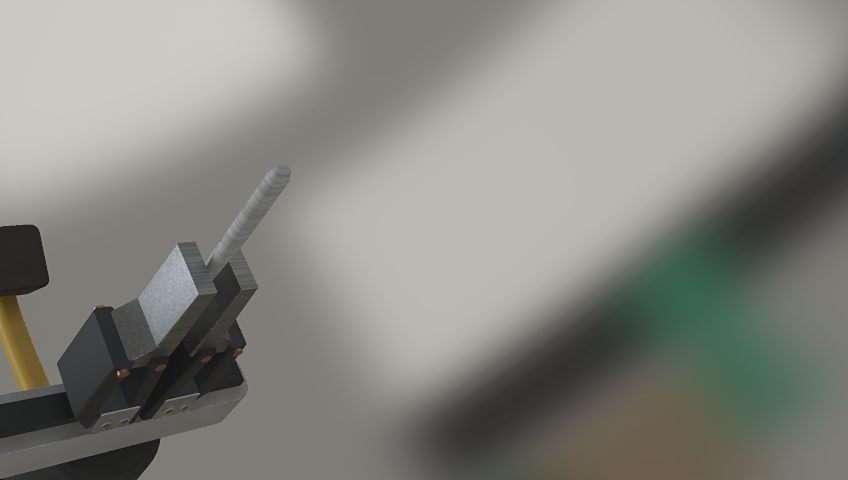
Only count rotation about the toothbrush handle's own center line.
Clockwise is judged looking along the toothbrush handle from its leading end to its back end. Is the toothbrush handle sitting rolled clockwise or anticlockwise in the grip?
anticlockwise
